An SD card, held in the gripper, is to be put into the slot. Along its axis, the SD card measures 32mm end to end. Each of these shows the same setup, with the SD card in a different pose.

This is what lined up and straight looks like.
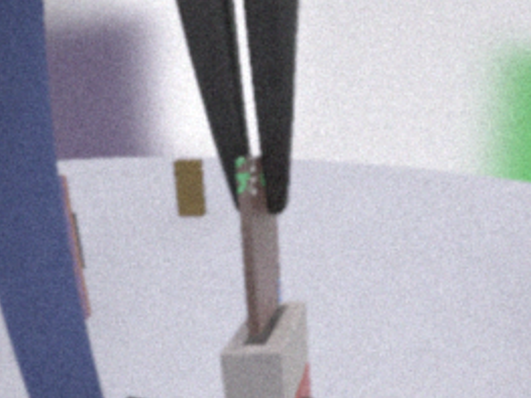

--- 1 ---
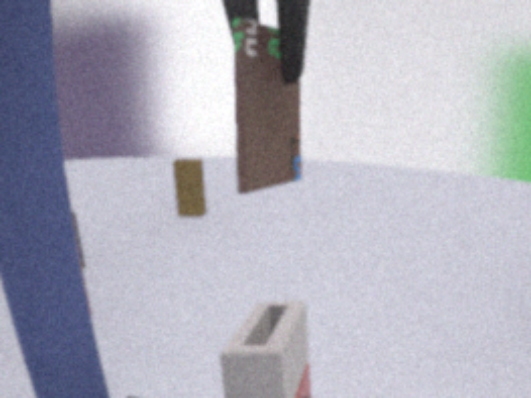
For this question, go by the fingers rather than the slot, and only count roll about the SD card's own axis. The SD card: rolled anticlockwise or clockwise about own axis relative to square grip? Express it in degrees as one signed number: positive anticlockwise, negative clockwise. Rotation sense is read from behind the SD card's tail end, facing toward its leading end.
-16
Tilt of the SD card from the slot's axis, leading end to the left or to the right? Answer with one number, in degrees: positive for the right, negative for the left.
0
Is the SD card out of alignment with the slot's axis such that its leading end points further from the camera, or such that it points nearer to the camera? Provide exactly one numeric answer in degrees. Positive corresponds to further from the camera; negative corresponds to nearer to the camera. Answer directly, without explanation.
1
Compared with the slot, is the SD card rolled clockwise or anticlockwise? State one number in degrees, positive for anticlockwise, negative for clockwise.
-16
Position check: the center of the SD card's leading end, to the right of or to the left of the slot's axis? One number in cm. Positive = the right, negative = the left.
0.3

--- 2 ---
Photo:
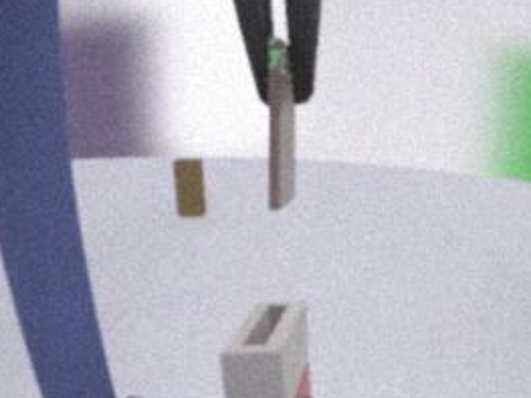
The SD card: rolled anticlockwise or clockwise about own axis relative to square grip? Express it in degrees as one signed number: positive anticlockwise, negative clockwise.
3
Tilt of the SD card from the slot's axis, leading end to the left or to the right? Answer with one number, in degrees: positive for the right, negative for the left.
-2
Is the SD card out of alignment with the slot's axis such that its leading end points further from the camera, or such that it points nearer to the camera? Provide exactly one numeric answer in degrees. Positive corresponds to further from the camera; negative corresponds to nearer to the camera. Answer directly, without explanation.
-1
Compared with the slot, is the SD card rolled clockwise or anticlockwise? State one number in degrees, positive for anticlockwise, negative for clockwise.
2
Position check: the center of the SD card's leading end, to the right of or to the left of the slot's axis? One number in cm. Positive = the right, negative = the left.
0.5
